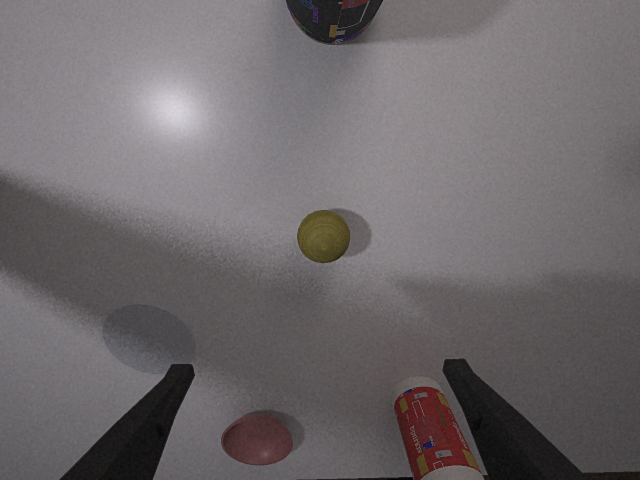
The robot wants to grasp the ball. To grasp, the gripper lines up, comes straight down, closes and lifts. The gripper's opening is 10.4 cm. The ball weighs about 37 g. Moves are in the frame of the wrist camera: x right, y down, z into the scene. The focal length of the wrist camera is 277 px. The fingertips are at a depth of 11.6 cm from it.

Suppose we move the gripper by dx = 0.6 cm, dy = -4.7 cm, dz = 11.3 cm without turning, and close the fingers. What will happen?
The fingers miss it, and close on air.

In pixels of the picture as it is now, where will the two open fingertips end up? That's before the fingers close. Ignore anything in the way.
(263, 248) and (389, 246)

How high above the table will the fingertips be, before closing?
5.4 cm

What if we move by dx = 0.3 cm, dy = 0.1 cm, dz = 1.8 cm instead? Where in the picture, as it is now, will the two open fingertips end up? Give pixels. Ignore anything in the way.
(217, 354) and (432, 350)

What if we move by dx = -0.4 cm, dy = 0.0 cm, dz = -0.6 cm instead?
(175, 377) and (438, 372)

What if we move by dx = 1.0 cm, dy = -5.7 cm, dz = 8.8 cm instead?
(261, 235) and (402, 233)

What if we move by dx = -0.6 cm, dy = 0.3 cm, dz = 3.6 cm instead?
(214, 343) and (403, 340)
